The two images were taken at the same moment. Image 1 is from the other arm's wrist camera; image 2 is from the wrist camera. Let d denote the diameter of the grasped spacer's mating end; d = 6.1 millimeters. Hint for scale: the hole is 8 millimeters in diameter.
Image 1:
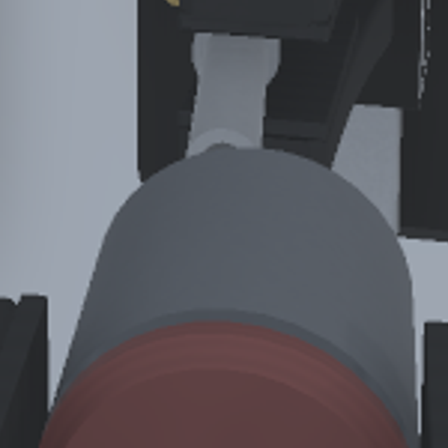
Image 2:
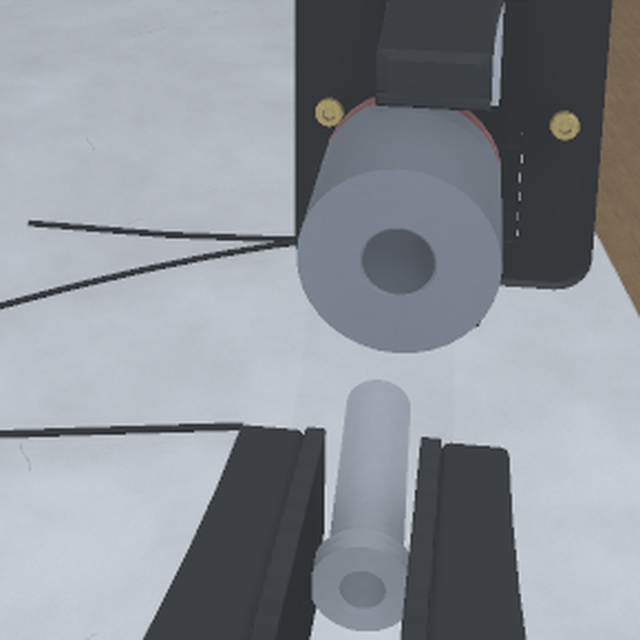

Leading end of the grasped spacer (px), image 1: [222, 162]
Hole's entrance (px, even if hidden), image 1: [252, 296]
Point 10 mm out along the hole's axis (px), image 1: [261, 227]
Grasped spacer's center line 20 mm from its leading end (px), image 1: [235, 59]
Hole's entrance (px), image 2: [398, 263]
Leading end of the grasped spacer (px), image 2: [378, 407]
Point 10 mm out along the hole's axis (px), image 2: [390, 311]
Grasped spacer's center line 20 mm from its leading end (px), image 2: [364, 562]
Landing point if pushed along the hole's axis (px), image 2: [395, 294]
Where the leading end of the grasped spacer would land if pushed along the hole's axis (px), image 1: [197, 295]

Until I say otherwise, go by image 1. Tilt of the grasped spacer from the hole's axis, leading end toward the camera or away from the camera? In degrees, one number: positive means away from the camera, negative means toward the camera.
1.8

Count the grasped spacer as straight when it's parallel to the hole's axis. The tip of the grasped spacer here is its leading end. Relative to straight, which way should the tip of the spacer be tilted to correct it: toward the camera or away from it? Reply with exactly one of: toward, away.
toward

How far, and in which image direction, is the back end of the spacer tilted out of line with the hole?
1.9° to the left

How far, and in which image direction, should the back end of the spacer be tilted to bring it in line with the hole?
1.9° to the right

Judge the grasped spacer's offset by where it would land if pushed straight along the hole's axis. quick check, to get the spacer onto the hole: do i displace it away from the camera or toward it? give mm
toward the camera, 0.8 mm
